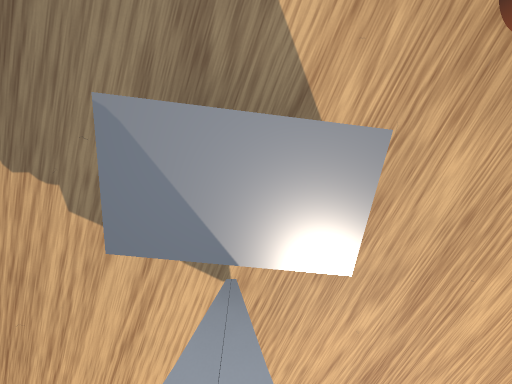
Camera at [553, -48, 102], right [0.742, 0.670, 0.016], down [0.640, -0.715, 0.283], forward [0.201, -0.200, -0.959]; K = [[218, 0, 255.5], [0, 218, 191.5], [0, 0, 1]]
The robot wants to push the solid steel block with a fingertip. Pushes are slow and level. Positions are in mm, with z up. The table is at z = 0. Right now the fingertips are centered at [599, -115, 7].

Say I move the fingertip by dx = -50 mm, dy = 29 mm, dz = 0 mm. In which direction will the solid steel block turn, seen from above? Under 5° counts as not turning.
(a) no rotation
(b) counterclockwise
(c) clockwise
c

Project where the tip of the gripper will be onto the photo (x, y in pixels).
[189, 185]

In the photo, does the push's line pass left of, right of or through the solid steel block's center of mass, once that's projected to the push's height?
Left of it
